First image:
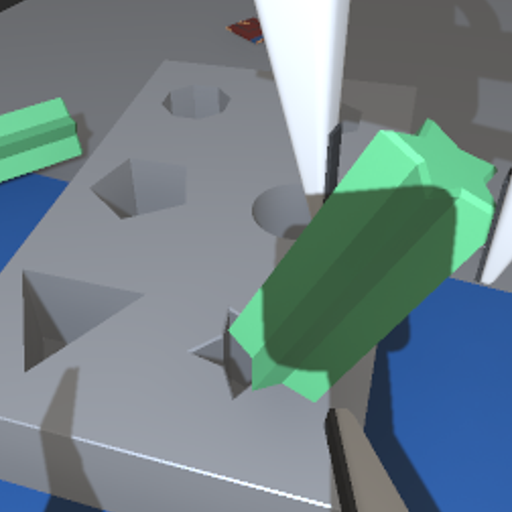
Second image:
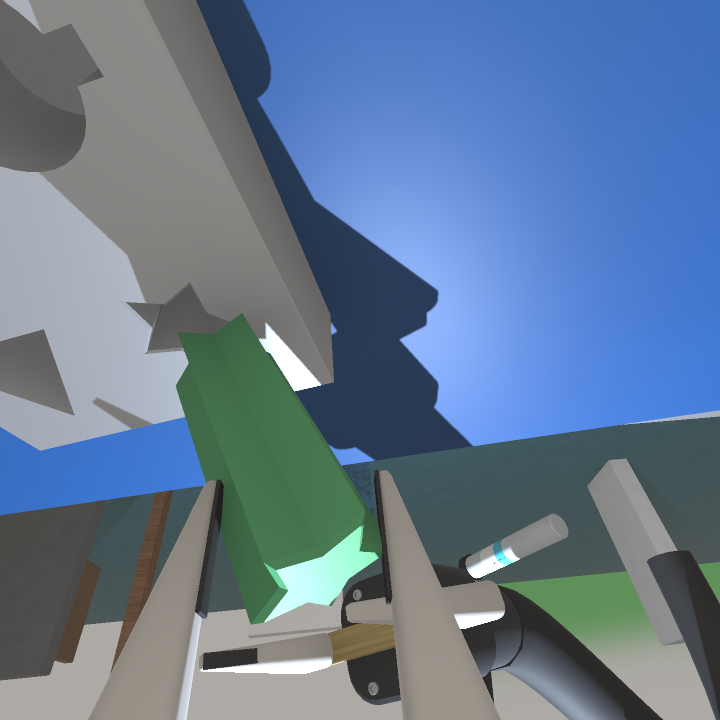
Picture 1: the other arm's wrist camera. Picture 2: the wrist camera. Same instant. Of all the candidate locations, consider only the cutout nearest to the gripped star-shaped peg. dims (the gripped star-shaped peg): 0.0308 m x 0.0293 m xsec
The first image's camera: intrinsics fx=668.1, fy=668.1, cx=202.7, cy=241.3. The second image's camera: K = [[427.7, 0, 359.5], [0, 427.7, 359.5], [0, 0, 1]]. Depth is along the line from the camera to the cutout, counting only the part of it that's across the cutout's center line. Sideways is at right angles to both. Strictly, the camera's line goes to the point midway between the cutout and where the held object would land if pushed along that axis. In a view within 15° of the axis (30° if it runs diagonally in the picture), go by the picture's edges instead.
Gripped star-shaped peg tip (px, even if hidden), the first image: (276, 357)
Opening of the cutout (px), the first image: (249, 349)
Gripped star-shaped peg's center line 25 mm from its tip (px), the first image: (320, 308)
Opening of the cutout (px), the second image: (184, 328)
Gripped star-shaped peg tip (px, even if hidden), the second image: (220, 354)
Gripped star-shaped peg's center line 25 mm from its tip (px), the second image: (243, 403)
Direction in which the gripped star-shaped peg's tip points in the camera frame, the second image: [-0.48, -0.54, 0.69]
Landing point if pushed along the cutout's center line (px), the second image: (223, 336)
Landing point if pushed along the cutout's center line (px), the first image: (275, 375)
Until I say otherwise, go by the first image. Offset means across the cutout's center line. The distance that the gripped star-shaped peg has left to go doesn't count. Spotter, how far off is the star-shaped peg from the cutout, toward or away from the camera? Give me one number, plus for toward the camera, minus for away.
+9 mm
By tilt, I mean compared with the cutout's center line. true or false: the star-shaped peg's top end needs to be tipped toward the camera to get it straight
false
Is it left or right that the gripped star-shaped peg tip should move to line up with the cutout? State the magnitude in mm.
8 mm left
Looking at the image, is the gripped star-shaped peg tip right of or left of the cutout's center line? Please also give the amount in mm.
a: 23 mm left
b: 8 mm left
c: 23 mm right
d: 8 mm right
d
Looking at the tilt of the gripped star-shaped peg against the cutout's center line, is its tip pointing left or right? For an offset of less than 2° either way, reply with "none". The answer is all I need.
Left
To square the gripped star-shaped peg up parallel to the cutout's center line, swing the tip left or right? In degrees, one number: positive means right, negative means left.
25
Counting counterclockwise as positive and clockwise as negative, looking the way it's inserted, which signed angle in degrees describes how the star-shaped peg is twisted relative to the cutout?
-15°
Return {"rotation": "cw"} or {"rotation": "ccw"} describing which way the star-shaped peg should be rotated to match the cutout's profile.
{"rotation": "ccw"}
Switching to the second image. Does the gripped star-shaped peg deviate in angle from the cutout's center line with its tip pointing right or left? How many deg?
18° left
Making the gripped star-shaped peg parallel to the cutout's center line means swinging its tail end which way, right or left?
Left
